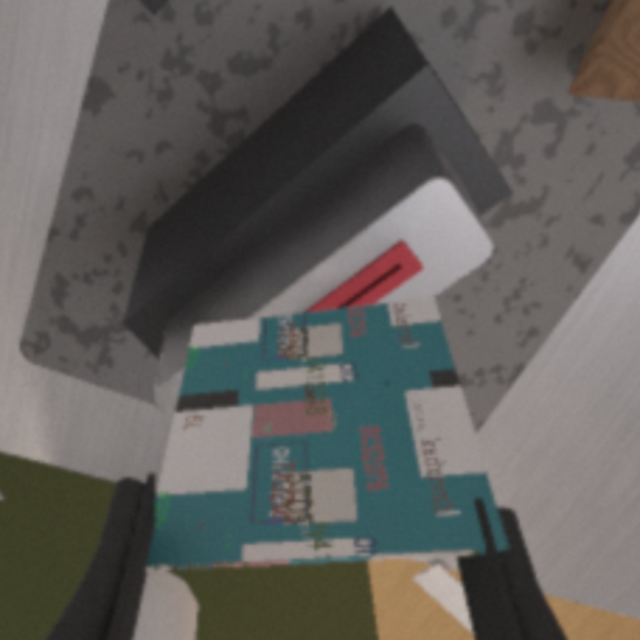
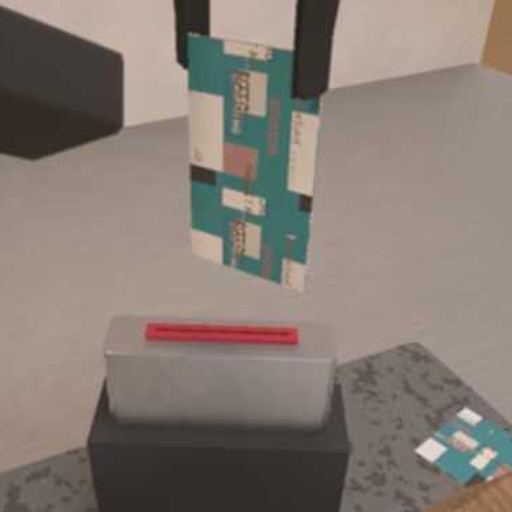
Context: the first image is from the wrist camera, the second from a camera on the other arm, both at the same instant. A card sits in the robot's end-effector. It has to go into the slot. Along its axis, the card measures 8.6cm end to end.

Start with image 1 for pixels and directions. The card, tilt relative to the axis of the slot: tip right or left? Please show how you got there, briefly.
Tip at (310, 313)
50 mm back along its center line: (313, 431)
If it were straight, that would be at (322, 439)
The difference has a component of 8.3 px left
At about 5.58 px/mm, that's 8.3 / 5.58 = 1.5 mm
Its back end leans asin(1.5 / 50) = 2° that way, so its tip points right
So: Right

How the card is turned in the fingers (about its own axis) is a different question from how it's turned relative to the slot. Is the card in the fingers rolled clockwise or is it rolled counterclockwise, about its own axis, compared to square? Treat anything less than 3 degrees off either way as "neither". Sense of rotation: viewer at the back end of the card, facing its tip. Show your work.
Across its tip, its midline runs from (200, 326) to (427, 299)
Square in the fingers, that would run from (198, 307) to (425, 319)
So it's rolled about 11° counterclockwise
So: Counterclockwise

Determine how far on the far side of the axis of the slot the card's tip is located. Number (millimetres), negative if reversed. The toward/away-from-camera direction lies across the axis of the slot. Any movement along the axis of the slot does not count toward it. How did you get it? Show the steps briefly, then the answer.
Image 1: tip at (310, 313), slot at (308, 331)
Image 2: tip at (245, 272), slot at (221, 331)
Let g be the gap along the axis, d the offset away from image 1's camera, and s the offset to the right in image 1
s ≈ 0.7 mm
In image 1 it looks -4.0 mm out along the axis: 0.47 g + 0.88 d = -4.0
In image 2 it looks 24.0 mm out along the axis: 0.79 g - 0.5 d - 0.34 s = 24.0
Solving: g = 20.8 mm, d = -15.6 mm
So: -15.6

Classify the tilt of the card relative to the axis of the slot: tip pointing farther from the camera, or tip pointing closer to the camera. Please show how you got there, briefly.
Tip at (310, 313)
50 mm back along its center line: (313, 431)
If it were straight, that would be at (322, 439)
The difference has a component of 8.8 px closer to the camera
At about 4.48 px/mm, that's 8.8 / 4.48 = 2.0 mm
Its back end leans asin(2.0 / 50) = 2° that way, so its tip points farther from the camera
So: Farther

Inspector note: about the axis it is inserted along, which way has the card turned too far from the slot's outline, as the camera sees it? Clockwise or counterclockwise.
clockwise

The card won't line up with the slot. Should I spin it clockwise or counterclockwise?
Spin it 33° counterclockwise.
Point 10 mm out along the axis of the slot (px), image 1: (310, 350)
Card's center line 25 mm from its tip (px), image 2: (247, 214)
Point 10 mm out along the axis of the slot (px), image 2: (221, 311)
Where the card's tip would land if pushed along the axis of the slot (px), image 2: (244, 313)
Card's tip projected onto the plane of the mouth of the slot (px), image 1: (306, 274)
